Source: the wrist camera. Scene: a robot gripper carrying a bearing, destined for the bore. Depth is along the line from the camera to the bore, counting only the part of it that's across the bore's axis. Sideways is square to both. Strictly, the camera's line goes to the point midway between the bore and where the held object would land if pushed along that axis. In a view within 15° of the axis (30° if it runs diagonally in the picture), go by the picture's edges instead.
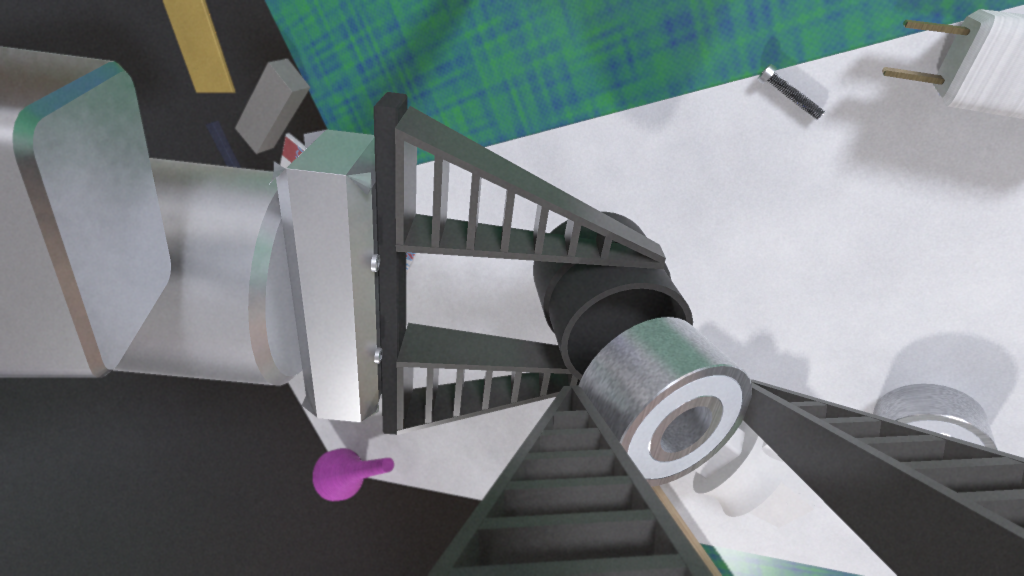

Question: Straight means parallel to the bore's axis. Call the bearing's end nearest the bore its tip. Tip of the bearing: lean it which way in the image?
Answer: Right
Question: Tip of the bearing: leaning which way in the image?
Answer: Left
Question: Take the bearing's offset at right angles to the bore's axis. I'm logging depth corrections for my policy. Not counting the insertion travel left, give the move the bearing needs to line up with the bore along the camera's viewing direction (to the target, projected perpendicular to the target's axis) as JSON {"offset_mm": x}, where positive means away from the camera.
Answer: {"offset_mm": 11.3}
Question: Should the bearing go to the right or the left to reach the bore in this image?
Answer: The right
